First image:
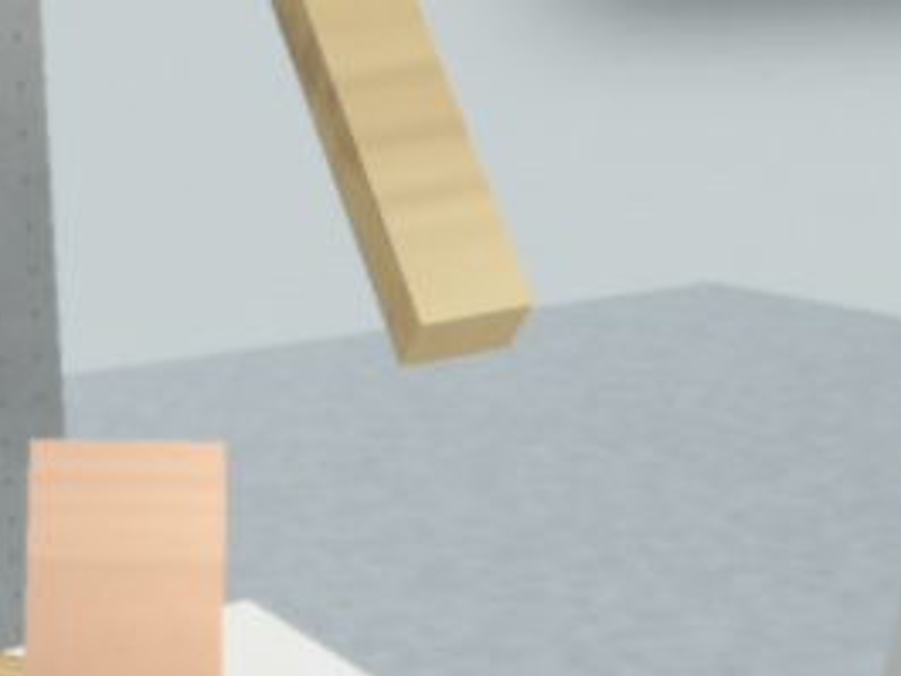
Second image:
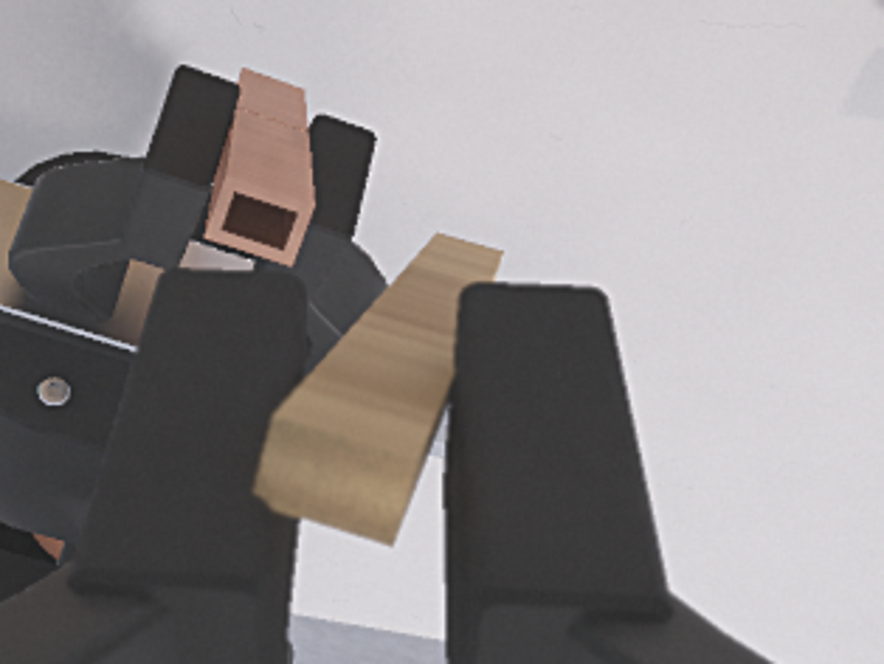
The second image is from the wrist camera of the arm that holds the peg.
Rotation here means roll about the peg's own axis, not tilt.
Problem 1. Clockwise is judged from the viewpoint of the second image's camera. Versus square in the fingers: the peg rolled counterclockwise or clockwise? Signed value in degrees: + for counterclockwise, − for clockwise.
-12
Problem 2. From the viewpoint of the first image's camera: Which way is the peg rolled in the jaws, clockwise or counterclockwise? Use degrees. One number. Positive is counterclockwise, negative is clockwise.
12
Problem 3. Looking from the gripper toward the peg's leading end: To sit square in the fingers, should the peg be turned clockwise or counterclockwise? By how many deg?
Counterclockwise, 12 degrees
